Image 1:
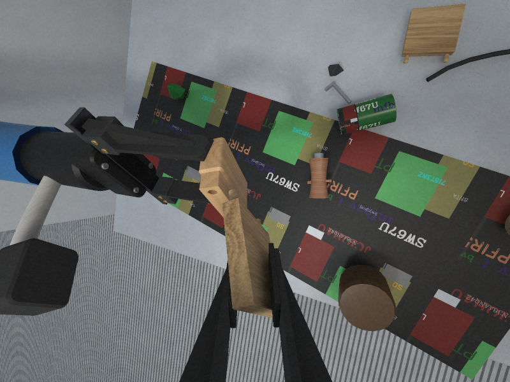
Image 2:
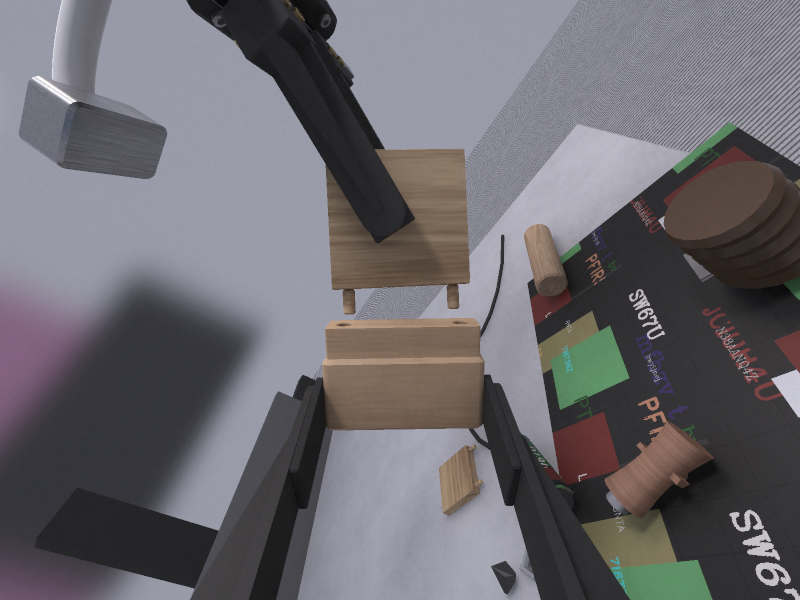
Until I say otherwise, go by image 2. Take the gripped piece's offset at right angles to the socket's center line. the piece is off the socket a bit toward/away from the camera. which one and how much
away, 13.8 mm

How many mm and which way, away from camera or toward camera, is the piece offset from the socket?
13.8 mm away from the camera.

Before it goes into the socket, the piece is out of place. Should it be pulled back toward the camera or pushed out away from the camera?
Pulled back

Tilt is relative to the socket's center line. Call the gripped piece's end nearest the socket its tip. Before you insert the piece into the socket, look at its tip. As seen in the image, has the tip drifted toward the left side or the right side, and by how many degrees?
The right side, 2 degrees

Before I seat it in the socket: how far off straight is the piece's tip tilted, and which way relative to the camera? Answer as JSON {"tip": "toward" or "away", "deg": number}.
{"tip": "toward", "deg": 9}

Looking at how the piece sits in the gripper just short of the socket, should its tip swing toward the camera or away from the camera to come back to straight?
Its tip should swing 9° away from the camera.
